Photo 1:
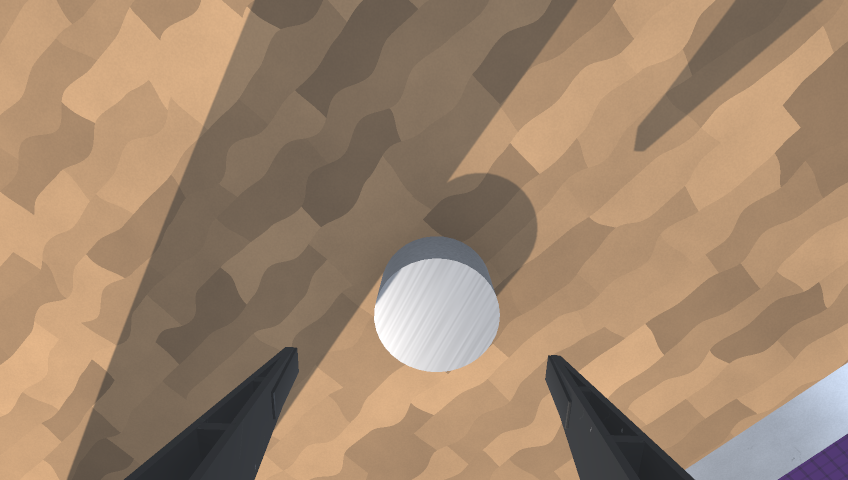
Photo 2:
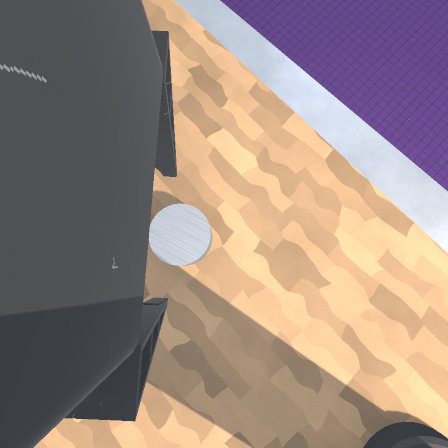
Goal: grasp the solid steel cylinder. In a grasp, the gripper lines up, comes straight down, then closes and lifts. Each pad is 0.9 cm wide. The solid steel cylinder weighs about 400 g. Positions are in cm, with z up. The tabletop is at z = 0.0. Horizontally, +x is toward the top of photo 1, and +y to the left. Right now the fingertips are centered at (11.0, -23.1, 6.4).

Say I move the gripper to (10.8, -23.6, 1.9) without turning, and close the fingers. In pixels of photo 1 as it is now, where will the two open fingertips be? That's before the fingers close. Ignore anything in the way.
(342, 303) and (533, 309)

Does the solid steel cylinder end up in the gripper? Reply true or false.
true

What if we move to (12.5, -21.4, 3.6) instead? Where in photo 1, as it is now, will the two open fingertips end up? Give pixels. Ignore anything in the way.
(267, 282) and (483, 288)

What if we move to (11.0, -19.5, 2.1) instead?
(238, 300) and (431, 306)

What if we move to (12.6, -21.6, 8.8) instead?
(210, 356) and (516, 365)

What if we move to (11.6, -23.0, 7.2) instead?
(285, 359) and (551, 367)

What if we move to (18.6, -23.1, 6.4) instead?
(274, 104) and (569, 112)

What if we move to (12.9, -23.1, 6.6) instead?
(290, 306) and (553, 314)

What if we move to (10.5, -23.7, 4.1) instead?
(334, 337) and (549, 343)
